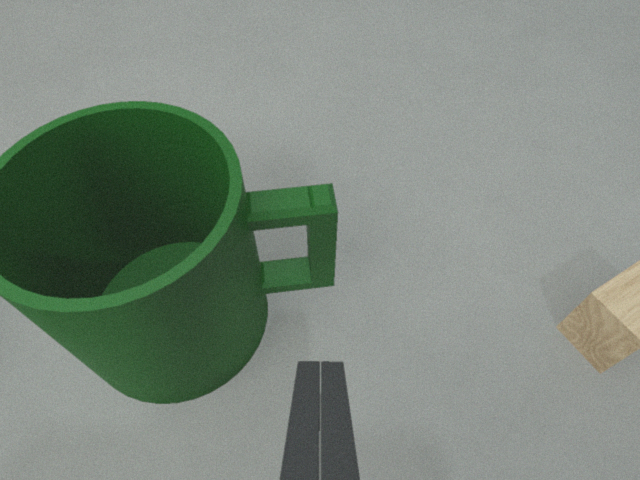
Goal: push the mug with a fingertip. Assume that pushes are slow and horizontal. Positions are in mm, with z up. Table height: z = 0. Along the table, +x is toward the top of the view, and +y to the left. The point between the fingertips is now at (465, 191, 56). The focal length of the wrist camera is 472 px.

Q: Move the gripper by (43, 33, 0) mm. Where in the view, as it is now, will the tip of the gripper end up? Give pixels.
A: (218, 250)

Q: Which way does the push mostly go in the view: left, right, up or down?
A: up

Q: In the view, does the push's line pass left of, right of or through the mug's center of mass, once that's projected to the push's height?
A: Right of it

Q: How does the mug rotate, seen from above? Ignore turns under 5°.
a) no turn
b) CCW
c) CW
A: b

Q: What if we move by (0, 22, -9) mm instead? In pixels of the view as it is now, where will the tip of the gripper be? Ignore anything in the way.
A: (244, 391)

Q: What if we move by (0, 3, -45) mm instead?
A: (312, 421)

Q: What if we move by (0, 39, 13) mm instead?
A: (164, 366)
